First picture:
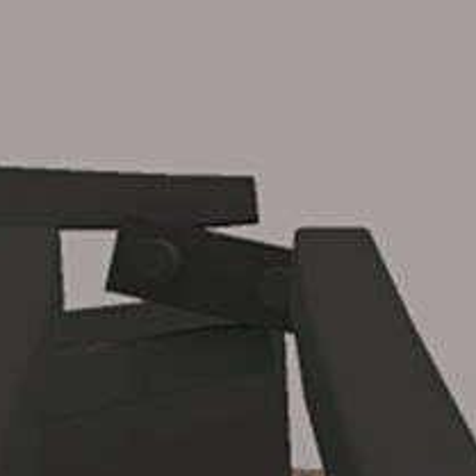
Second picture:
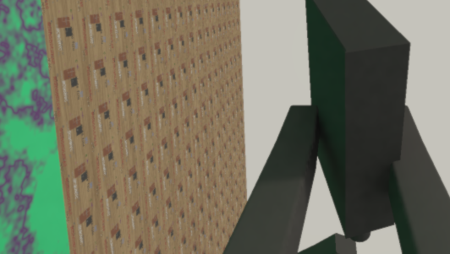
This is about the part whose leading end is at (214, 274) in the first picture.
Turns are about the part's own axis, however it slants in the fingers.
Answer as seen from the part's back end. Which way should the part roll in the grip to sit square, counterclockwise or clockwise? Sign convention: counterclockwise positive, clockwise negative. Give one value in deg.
-17.5

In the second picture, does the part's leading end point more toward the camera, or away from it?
Away

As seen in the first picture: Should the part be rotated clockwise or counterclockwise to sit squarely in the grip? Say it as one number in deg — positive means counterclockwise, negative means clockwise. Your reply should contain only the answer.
+17.5
